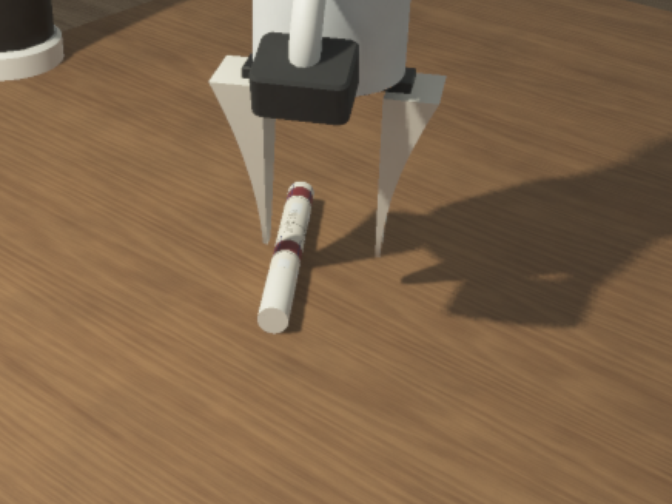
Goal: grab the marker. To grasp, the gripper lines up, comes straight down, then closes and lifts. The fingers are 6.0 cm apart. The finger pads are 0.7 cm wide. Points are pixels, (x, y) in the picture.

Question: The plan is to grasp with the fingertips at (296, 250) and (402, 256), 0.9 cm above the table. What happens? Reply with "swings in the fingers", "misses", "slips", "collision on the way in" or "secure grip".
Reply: collision on the way in
